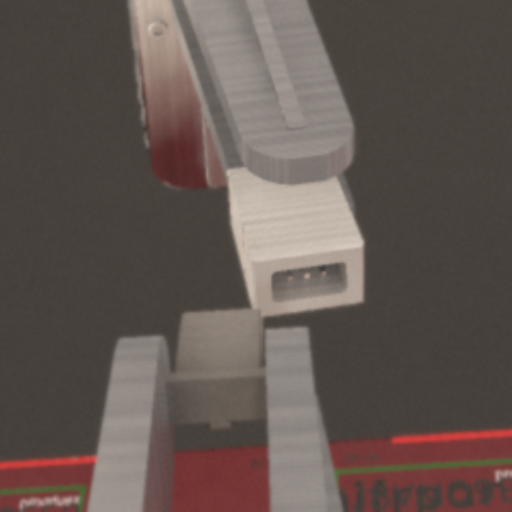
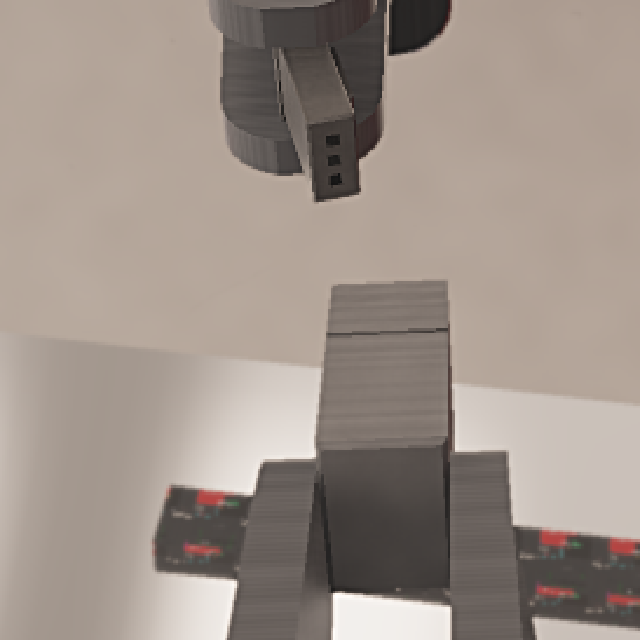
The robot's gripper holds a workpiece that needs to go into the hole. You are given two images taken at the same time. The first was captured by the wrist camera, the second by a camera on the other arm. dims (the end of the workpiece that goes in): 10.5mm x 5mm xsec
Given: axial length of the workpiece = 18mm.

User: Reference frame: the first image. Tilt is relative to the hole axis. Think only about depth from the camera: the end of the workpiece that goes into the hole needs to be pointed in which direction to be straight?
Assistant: Toward the camera

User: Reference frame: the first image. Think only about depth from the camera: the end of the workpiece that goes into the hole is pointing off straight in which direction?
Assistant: Away from the camera

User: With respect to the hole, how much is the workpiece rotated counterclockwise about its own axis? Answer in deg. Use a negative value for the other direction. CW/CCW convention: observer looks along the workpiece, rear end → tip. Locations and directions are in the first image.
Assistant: 0

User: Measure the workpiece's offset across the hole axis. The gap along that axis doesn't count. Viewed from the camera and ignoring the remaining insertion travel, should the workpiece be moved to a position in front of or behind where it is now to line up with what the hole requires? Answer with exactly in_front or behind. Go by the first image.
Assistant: behind

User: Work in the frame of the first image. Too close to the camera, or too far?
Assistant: Too close.

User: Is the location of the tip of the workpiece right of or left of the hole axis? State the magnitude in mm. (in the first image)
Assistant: left, 13 mm

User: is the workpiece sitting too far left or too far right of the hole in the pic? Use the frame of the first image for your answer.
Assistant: too far left
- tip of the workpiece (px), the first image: x=222, y=327
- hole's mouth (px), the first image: x=309, y=282
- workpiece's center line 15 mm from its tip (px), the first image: x=219, y=385
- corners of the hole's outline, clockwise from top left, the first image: x=270, y=272, x=346, y=261, x=347, y=292, x=272, y=303
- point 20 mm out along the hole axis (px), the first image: x=341, y=380
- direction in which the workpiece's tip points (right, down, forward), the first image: [0.01, -0.20, 0.98]
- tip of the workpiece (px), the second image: x=334, y=160
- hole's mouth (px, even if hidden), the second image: x=394, y=350
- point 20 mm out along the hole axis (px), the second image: x=399, y=241
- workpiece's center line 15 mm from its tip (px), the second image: x=305, y=79
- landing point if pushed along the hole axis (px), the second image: x=326, y=227
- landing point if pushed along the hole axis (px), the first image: x=209, y=265

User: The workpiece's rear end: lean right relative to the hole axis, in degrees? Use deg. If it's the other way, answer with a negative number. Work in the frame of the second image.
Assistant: -16
